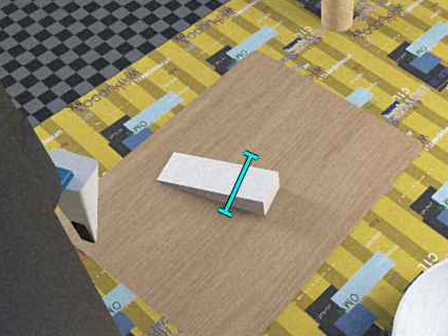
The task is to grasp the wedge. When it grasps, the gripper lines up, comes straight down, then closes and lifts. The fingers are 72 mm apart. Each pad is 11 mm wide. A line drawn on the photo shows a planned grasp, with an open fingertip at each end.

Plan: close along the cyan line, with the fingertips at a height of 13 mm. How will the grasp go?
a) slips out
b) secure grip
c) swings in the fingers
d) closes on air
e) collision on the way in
b
